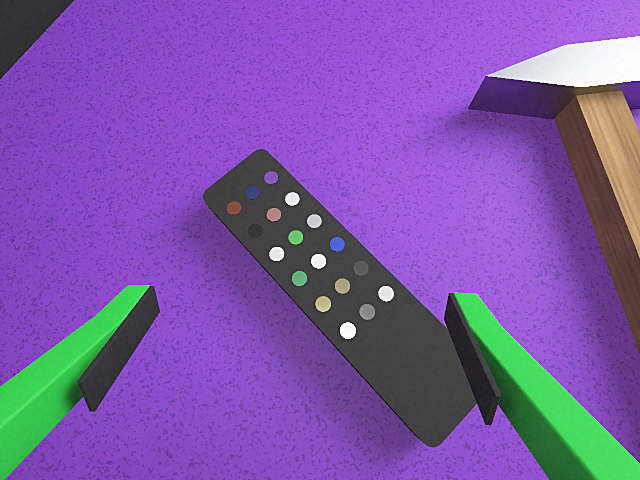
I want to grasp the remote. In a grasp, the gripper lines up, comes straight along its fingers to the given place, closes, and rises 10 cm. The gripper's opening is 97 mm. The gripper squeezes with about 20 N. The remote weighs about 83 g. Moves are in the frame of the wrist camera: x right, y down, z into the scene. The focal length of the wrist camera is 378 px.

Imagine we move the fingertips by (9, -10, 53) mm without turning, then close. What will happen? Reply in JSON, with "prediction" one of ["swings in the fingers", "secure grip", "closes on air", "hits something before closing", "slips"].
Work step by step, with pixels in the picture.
Open fingertips: (223, 260) and (427, 264)
Their height above the table: 13 mm
Way in: clear.
The fingers overlap it by 11 mm from their tips.
They meet a corner or a slope.
That's too steep for friction to hold.
Answer: {"prediction": "slips"}
